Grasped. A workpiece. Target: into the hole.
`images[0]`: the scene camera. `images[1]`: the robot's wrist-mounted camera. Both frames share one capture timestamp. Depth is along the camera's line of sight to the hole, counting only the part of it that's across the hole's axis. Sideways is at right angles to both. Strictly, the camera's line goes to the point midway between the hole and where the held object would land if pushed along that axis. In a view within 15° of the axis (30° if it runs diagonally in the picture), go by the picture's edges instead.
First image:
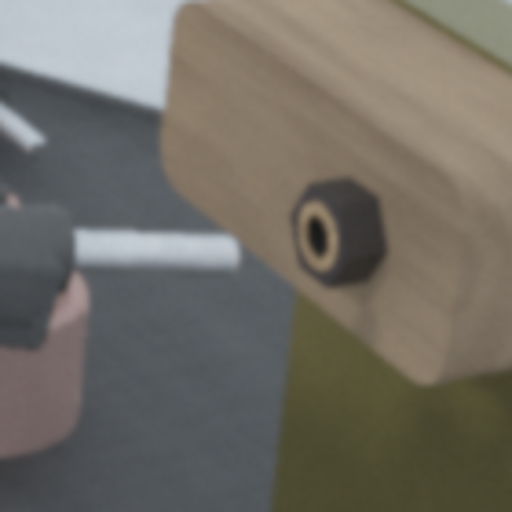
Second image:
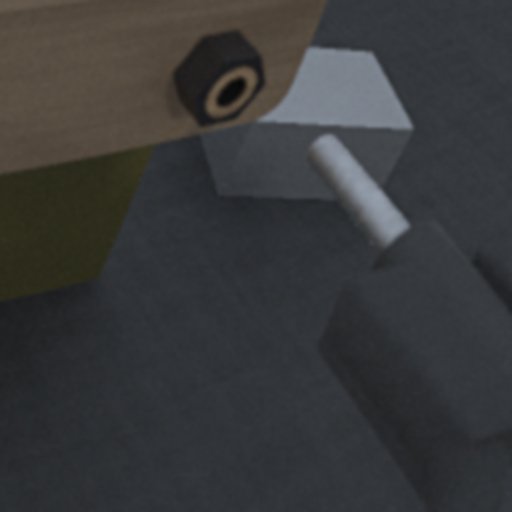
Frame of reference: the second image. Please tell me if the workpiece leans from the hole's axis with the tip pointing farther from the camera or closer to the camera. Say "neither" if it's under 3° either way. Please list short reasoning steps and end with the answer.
Tip at (319, 147)
10 mm back along its center line: (366, 204)
If it were straight, that would be at (372, 211)
The difference has a component of 7.3 px closer to the camera
At about 3.65 px/mm, that's 7.3 / 3.65 = 2.0 mm
Its tail end leans asin(2.0 / 10) = 12° that way, so its tip points farther from the camera
Final answer: Farther
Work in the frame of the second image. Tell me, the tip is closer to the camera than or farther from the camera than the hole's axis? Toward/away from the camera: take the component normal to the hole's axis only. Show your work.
The second image: tip at (319, 147), hole at (231, 92)
The first image: tip at (234, 257), hole at (317, 236)
Let g be the gap along the axis, d the offset away from the second image's camera, and s the offset downward in the second image
s ≈ -3.4 mm
In the second image it looks 11.2 mm out along the axis: 0.84 g + 0.54 d + 0.01 s = 11.2
In the first image it looks 0.7 mm across the axis (down is positive): 0.94 d + 0.34 s = 0.7
Solving: g = 12.1 mm, d = 2.0 mm
Final answer: Farther
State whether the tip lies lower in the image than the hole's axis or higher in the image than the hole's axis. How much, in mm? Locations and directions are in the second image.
3.4 mm higher
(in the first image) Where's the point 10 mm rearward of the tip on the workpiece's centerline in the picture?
(139, 254)
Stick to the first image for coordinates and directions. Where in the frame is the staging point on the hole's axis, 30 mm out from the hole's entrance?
(51, 281)
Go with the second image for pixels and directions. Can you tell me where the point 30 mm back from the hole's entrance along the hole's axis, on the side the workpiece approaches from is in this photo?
(386, 285)
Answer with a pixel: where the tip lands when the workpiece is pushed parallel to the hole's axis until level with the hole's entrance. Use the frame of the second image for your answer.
(259, 78)
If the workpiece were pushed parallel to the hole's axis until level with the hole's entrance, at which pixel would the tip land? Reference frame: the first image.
(339, 239)
